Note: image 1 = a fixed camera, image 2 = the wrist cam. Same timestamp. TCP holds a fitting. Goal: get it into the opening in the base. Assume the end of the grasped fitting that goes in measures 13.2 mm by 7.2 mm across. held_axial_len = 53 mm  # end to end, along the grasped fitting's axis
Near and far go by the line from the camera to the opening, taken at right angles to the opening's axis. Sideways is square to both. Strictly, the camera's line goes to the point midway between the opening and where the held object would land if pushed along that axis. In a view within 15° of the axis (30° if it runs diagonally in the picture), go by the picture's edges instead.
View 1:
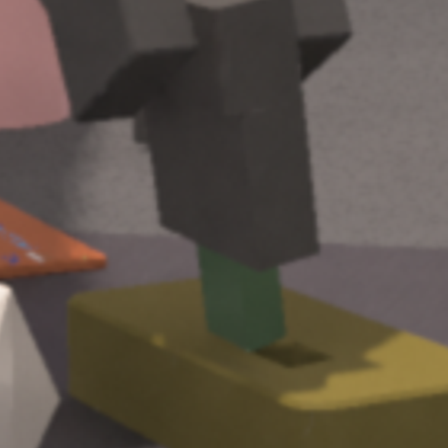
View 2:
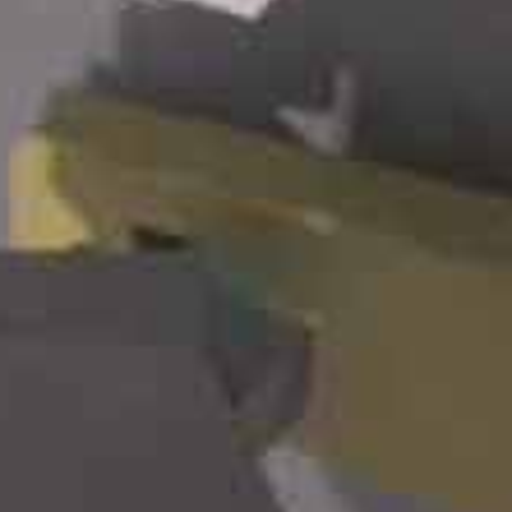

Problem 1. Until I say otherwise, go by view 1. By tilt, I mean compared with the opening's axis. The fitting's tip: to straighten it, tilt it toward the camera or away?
Toward, by 7°.

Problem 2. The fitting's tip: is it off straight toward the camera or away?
Away, by 7°.

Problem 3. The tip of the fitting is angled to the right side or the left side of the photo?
It is angled to the right side.

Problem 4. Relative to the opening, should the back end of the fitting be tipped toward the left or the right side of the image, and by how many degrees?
Toward the right side, 7 degrees

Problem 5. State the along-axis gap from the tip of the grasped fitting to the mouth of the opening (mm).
1.0

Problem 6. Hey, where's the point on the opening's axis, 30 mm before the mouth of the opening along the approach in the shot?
(291, 152)

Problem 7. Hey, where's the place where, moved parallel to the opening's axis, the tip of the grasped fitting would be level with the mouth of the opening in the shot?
(248, 342)

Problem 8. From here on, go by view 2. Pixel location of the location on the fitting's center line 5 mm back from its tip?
(223, 291)

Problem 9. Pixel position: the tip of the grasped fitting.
(240, 278)

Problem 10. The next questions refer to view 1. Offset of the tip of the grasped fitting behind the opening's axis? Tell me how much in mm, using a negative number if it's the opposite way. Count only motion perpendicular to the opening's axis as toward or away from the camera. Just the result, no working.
+7.1

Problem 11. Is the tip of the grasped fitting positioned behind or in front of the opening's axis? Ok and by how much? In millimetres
7.1 mm behind

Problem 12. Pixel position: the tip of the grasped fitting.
(248, 335)

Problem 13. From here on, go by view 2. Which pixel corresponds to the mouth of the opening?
(177, 264)

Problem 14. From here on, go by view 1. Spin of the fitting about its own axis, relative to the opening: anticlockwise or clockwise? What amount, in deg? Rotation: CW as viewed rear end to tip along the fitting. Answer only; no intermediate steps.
0°

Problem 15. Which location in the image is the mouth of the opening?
(289, 353)

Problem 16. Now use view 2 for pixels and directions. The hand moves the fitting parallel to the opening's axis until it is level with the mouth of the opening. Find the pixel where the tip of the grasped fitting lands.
(243, 274)

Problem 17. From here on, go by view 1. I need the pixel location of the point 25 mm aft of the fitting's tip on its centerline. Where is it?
(229, 178)

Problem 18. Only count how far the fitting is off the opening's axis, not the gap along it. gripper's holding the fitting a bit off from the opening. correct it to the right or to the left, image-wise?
to the right

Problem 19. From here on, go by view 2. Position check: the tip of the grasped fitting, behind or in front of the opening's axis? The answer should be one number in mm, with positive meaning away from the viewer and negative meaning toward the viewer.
-6.1

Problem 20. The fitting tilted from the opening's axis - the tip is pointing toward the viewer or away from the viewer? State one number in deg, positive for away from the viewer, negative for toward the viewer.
+7
